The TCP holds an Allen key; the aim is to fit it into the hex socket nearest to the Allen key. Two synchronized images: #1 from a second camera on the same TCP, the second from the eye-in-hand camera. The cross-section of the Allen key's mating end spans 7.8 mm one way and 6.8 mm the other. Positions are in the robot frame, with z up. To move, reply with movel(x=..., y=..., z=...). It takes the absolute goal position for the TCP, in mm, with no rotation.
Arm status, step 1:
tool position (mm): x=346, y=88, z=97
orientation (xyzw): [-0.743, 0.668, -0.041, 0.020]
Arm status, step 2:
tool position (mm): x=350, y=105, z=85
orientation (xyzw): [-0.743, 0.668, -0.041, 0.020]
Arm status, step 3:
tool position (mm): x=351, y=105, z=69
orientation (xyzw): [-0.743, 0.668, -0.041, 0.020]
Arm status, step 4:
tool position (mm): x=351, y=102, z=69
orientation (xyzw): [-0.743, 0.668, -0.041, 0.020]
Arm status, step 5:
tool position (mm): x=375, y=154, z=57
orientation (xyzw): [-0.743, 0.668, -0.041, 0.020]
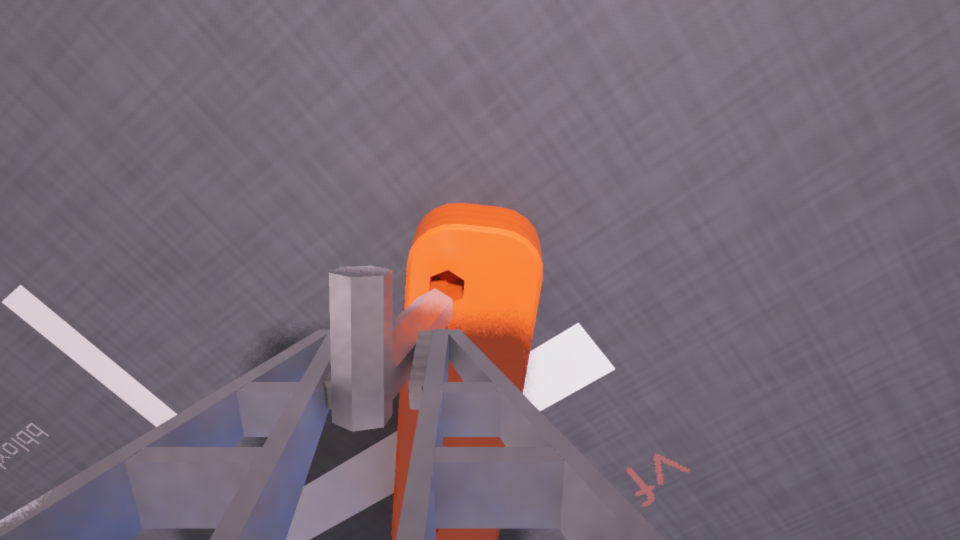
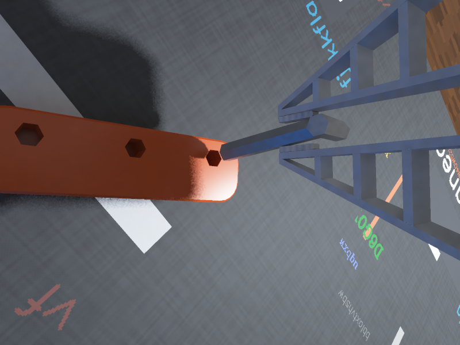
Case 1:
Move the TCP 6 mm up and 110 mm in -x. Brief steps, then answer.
Now at x=375, y=154, z=57
Move by x=-110, y=0, z=6
x: 375 - 110 = 265
y: 154 + 0 = 154
z: 57 + 6 = 63
So: movel(x=265, y=154, z=63)

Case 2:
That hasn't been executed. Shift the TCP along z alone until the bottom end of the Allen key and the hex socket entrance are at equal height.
movel(x=375, y=154, z=48)

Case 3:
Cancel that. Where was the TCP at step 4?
x=351, y=102, z=69

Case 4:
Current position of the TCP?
x=375, y=154, z=57
